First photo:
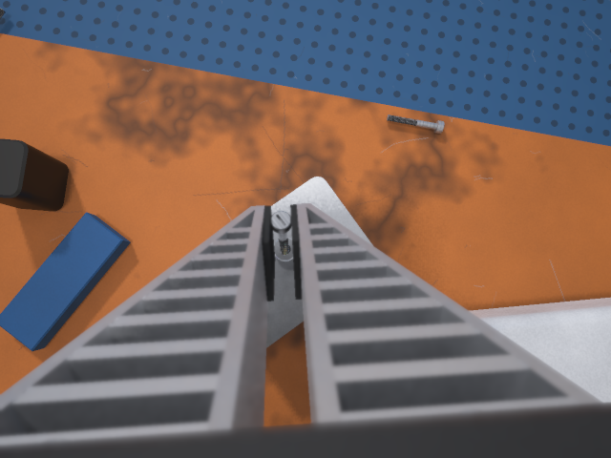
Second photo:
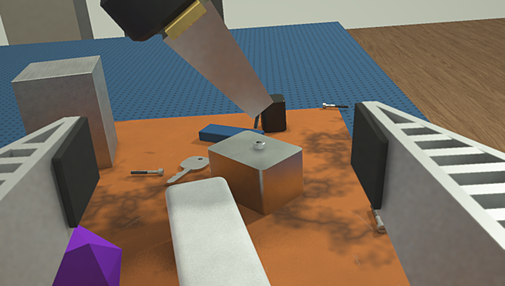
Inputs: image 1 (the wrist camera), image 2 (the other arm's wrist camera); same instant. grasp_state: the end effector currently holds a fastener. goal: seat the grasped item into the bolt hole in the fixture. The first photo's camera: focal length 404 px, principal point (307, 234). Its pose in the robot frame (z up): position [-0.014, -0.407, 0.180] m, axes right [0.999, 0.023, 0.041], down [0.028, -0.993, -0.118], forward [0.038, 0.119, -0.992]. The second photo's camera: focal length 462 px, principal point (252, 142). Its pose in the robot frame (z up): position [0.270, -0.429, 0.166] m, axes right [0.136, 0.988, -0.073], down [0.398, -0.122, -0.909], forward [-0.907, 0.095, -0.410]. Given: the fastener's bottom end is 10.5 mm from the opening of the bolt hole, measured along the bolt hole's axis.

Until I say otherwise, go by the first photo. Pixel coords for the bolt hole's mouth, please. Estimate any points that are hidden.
(285, 249)
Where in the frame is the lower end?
(284, 251)
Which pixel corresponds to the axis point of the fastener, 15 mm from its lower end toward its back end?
(282, 234)
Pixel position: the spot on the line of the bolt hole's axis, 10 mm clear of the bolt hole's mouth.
(284, 246)
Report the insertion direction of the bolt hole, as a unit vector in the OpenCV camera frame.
[-0.04, 0.12, 0.99]
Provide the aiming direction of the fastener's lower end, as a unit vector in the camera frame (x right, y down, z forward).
[-0.01, 0.36, 0.93]
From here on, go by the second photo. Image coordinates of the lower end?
(255, 128)
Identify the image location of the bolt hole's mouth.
(258, 142)
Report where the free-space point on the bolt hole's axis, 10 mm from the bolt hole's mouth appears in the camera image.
(257, 128)
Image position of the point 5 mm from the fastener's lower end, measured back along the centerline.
(256, 121)
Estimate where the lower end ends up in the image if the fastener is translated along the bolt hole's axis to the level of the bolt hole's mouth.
(256, 142)
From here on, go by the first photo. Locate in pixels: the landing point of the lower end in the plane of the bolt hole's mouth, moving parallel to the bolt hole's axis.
(285, 253)
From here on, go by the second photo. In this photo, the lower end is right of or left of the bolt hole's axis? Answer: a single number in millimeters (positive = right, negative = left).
-1.5
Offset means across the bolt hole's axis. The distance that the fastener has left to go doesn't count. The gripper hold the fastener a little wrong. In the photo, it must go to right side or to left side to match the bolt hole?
Right side
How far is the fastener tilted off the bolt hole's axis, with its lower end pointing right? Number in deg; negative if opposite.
-14
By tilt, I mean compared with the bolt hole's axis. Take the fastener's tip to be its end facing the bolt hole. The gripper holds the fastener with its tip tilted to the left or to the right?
The tip is tilted to the left.
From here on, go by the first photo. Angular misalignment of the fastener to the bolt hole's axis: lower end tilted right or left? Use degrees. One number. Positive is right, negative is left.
+1
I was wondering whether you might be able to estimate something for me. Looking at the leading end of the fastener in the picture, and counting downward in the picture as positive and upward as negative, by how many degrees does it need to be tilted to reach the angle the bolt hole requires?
-14°
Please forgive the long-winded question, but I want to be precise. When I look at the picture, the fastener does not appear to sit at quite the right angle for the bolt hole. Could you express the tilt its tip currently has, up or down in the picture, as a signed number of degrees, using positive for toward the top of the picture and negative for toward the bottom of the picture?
-14°
